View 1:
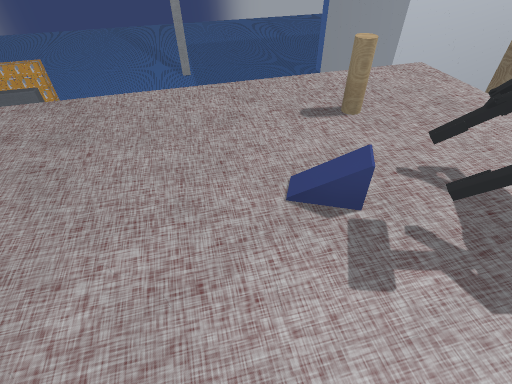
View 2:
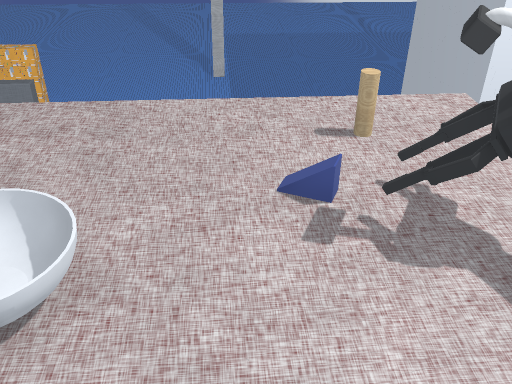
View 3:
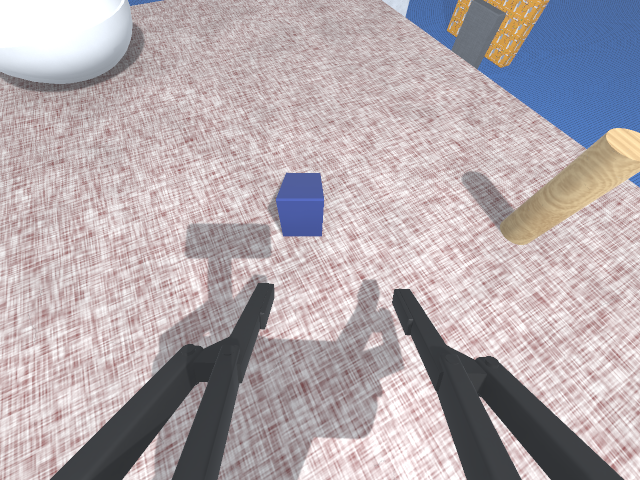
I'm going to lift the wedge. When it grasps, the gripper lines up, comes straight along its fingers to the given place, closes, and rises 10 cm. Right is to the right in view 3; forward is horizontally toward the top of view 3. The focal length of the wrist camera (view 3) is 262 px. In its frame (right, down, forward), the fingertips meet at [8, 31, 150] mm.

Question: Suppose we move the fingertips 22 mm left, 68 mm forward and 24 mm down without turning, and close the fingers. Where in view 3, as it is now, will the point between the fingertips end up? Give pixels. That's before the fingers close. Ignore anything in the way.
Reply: [301, 216]

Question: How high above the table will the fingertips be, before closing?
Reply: 9 mm

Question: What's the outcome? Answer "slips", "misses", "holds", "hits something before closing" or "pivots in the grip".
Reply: holds

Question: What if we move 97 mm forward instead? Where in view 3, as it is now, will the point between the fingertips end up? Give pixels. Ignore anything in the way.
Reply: [330, 167]
